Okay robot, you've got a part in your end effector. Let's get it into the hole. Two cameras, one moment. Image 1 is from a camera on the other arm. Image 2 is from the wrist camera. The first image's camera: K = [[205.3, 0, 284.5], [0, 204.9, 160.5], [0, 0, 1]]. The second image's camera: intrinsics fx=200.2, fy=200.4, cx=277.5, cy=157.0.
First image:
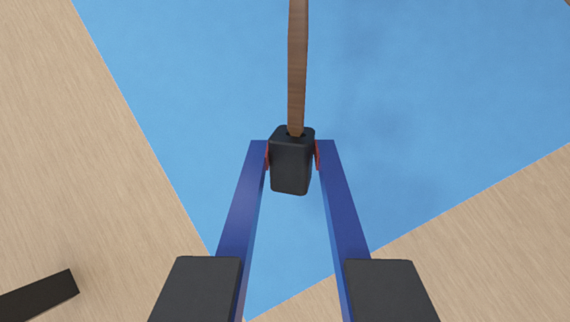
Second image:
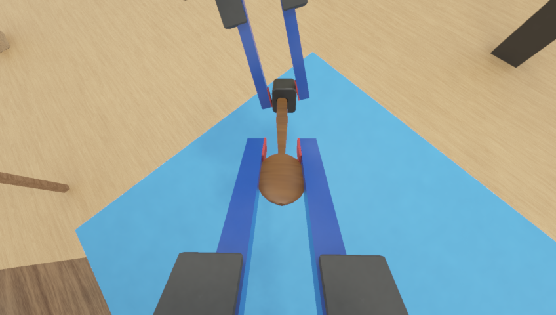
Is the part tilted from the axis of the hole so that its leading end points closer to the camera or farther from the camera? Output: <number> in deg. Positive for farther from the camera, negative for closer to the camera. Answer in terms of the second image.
0
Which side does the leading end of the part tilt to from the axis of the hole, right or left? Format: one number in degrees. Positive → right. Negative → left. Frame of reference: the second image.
0
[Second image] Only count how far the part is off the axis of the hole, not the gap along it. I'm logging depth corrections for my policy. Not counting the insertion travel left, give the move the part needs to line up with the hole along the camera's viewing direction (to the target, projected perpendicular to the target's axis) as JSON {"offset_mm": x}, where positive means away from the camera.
{"offset_mm": 2}
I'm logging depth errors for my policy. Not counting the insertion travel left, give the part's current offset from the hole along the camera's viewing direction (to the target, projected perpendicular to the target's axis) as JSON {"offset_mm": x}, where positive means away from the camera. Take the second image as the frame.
{"offset_mm": -2}
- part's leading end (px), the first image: (295, 135)
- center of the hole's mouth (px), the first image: (295, 134)
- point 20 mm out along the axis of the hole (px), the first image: (296, 101)
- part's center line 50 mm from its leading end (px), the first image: (297, 37)
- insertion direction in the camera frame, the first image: [0.00, 0.84, 0.54]
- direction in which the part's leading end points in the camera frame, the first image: [0.00, 0.84, 0.54]
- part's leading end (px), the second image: (282, 98)
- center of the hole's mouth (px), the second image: (282, 100)
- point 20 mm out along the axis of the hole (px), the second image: (282, 108)
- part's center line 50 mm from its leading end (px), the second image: (281, 120)
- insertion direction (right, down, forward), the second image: [0.02, -0.59, 0.81]
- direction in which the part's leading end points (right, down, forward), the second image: [0.02, -0.59, 0.81]
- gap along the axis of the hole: 0 mm
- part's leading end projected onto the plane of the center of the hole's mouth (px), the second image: (282, 98)
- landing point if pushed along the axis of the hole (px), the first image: (295, 135)
